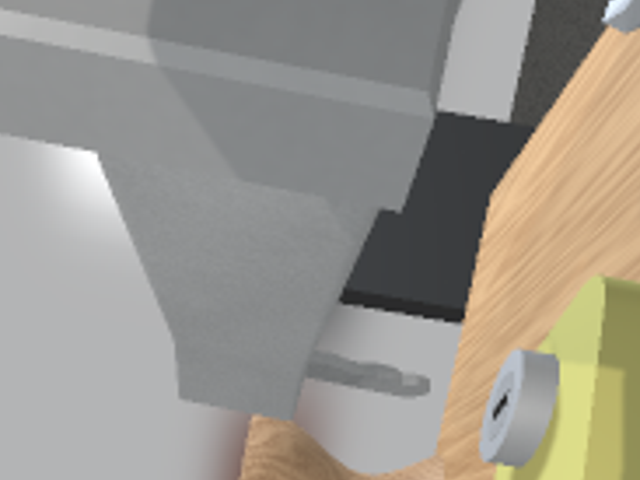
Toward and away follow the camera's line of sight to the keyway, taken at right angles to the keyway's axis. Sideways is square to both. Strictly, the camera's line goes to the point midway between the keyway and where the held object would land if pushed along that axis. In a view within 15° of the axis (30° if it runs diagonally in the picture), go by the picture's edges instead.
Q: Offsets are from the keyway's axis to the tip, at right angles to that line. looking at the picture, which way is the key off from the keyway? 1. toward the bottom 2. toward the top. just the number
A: 2
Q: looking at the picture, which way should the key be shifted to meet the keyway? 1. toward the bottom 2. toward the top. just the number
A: 1
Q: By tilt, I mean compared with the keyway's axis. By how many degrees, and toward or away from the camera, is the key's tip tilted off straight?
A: 12 degrees, away from the camera.
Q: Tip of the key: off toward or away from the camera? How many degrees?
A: Away, 12°
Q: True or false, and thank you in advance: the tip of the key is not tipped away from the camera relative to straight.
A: False
